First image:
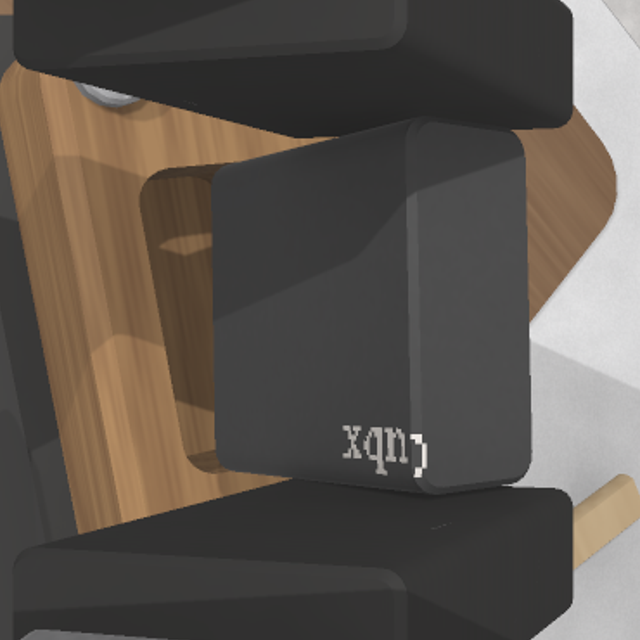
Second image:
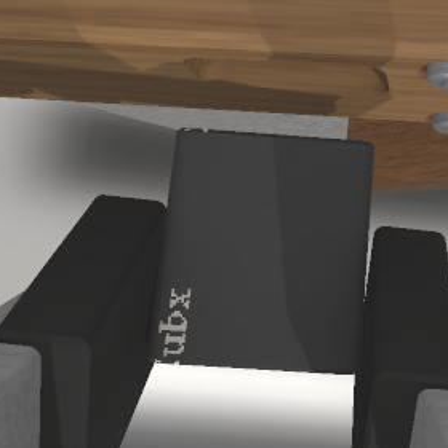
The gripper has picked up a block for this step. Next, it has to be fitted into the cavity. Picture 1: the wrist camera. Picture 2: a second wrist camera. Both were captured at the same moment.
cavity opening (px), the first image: (231, 316)
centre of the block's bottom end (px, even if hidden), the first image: (269, 317)
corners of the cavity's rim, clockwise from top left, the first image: (133, 171), (272, 158), (321, 447), (189, 481)
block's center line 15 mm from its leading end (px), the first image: (364, 311)
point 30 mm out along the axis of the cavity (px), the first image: (381, 312)
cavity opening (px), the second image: (287, 76)
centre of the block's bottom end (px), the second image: (278, 138)
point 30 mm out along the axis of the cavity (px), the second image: (259, 295)
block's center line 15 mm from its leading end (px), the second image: (267, 249)
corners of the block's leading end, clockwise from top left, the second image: (178, 126), (372, 141), (368, 148), (191, 134)
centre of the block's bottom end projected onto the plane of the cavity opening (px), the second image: (286, 75)
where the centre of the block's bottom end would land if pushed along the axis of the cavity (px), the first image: (230, 318)
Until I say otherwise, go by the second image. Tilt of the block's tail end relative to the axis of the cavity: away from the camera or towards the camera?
away
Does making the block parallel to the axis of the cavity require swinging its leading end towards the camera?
no
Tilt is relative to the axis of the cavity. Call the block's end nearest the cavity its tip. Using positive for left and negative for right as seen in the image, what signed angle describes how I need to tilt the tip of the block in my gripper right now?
-2°
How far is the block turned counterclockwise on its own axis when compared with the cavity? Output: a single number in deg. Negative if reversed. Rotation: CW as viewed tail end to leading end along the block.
-10
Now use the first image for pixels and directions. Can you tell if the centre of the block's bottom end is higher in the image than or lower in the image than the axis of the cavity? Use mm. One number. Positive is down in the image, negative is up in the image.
0.2
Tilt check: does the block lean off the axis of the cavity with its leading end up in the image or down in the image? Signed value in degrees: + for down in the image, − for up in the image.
1
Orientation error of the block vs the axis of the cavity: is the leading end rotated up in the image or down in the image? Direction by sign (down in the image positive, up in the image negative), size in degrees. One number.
1
